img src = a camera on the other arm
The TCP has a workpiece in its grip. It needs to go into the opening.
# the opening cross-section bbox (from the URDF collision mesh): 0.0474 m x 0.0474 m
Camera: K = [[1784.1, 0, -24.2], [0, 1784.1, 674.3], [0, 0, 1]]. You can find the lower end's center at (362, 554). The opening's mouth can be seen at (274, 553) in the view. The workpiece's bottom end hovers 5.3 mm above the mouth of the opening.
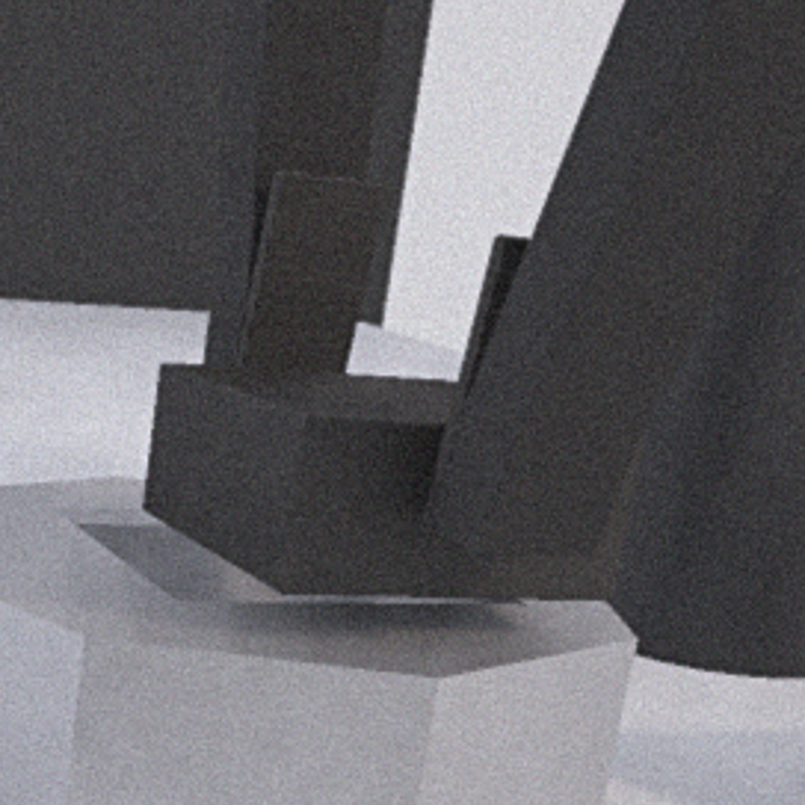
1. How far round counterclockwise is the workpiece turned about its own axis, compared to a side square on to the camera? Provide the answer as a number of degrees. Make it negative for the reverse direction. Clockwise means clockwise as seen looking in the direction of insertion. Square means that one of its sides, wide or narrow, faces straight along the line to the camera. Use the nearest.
29
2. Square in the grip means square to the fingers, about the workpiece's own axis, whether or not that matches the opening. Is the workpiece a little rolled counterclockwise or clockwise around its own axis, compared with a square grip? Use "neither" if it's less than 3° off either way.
Clockwise
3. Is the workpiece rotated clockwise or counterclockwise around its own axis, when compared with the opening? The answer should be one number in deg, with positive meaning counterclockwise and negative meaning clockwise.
0
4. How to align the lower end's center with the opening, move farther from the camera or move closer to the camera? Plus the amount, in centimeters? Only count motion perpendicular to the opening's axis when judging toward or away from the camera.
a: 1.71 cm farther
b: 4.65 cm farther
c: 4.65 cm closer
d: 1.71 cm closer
a
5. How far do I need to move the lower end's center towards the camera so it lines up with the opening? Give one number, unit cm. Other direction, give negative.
-1.71
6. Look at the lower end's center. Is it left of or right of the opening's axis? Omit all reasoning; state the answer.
Right
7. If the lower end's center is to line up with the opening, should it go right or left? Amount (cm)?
Left, 1.19 cm
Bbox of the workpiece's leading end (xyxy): [141, 511, 611, 602]
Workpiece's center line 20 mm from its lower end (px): (386, 405)
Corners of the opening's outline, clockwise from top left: (68, 510), (346, 517), (506, 600), (185, 596)
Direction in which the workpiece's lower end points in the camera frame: [-0.09, 0.95, 0.28]
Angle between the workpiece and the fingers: 6°
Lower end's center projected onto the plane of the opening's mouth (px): (356, 592)
